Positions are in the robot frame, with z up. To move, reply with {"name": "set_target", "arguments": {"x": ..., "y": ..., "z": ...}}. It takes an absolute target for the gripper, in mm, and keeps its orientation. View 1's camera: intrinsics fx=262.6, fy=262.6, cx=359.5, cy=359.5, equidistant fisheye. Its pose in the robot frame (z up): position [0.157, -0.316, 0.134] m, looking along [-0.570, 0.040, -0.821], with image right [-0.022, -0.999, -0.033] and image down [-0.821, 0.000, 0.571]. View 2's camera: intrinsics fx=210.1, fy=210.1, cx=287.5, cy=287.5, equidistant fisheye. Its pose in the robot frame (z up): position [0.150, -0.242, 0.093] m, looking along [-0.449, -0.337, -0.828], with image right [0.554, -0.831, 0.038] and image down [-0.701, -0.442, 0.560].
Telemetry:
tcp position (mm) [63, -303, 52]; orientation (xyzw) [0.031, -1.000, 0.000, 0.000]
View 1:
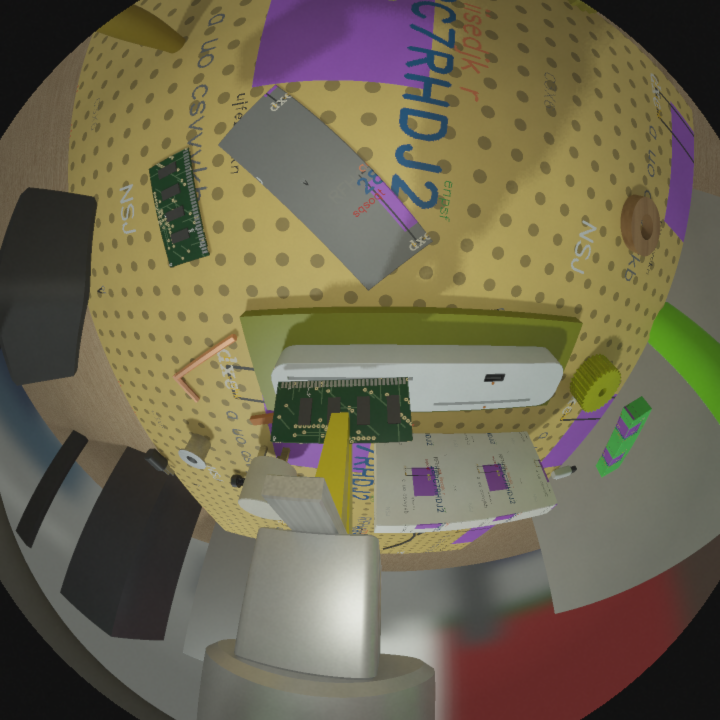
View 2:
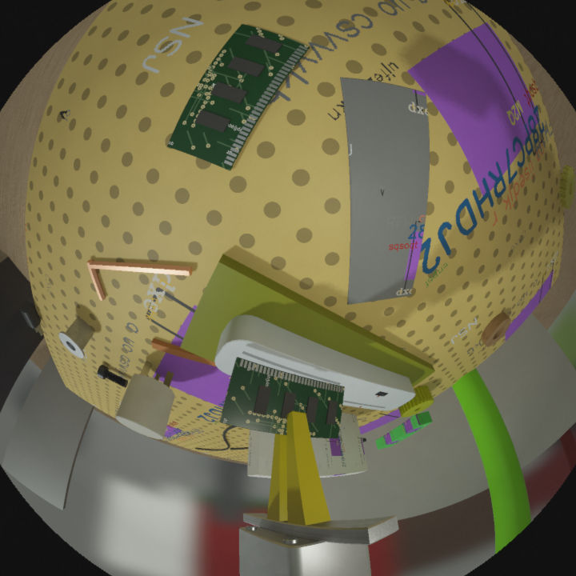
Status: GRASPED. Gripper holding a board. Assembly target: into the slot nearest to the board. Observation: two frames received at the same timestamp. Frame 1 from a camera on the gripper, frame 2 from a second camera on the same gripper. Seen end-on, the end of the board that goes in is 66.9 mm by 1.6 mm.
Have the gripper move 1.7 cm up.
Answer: {"name": "set_target", "arguments": {"x": 63, "y": -303, "z": 69}}

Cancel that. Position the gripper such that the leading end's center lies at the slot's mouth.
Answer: {"name": "set_target", "arguments": {"x": 59, "y": -307, "z": 46}}
